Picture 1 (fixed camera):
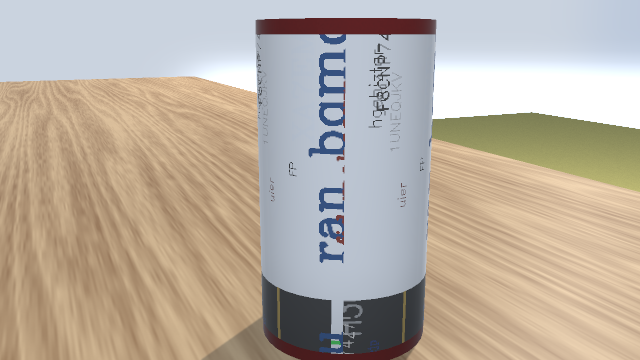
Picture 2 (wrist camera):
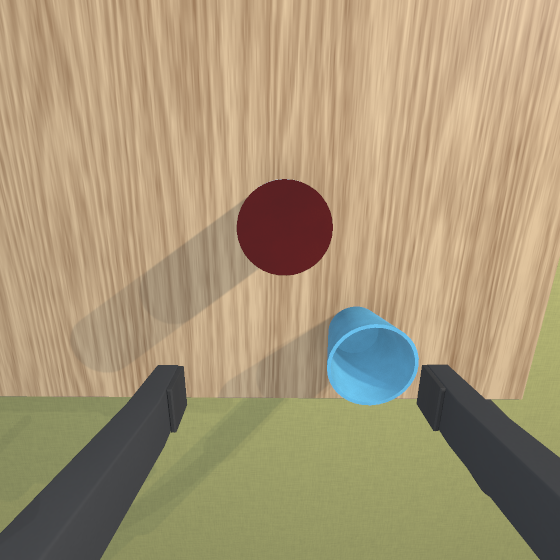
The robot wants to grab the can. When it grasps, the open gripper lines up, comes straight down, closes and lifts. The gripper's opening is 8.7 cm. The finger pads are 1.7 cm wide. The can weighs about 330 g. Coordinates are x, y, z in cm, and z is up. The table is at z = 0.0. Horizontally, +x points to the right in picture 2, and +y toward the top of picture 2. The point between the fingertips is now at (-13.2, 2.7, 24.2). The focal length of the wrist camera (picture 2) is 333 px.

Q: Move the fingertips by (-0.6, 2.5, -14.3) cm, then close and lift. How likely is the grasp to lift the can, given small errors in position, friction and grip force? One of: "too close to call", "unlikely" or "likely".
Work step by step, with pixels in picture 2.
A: Open fingertips: (224, 245) and (337, 245)
Their height above the table: 9.9 cm
Way in: clear.
The fingers overlap it by 2.3 cm from their tips.
Width at the pads: 6.3 cm
Once gripped, the pads press on it about 15° from head-on.
Weight: about 330 g
Center of mass: (283, 219), 1.6 cm horizontally from the middle of where it's gripped
The pads can hold that.
Answer: likely

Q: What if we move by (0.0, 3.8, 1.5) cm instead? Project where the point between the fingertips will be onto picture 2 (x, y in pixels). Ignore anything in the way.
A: (309, 303)

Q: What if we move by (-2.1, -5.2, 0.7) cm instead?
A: (249, 508)

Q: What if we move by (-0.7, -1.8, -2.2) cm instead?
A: (282, 391)

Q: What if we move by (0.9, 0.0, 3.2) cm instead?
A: (342, 451)
